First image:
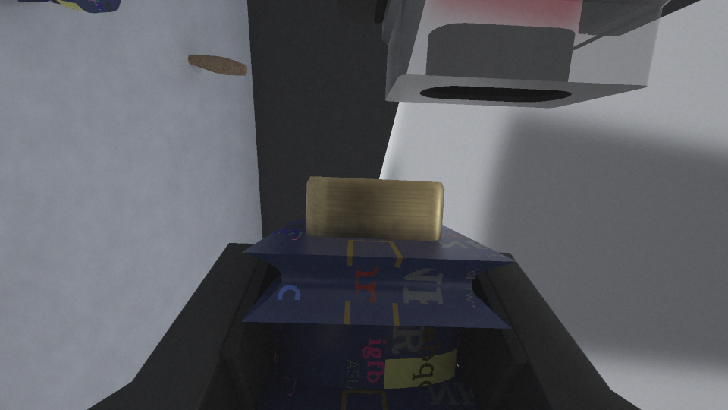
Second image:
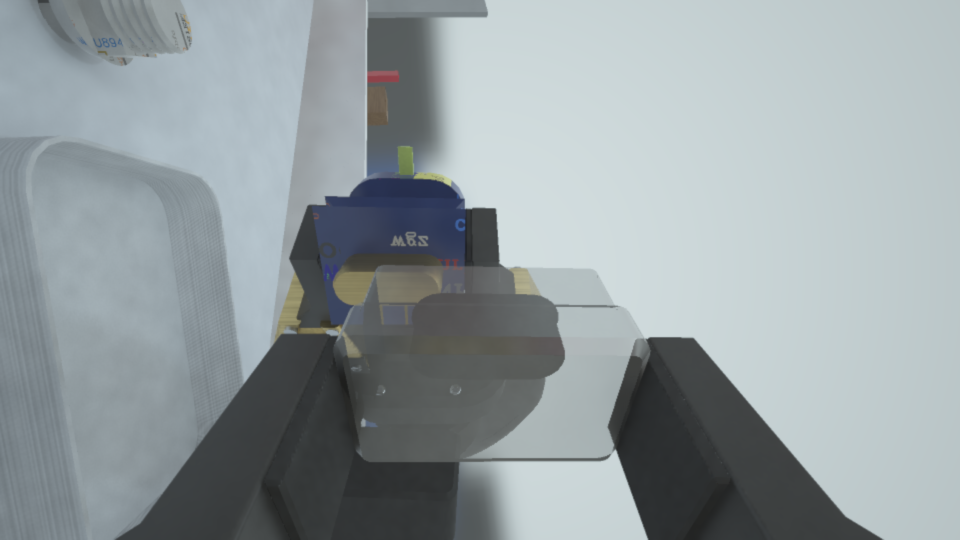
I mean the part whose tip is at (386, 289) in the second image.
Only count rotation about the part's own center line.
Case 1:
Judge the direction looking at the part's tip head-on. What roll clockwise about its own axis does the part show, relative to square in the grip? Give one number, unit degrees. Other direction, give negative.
0
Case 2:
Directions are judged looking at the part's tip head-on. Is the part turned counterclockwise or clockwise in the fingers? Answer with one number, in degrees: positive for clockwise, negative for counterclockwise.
0
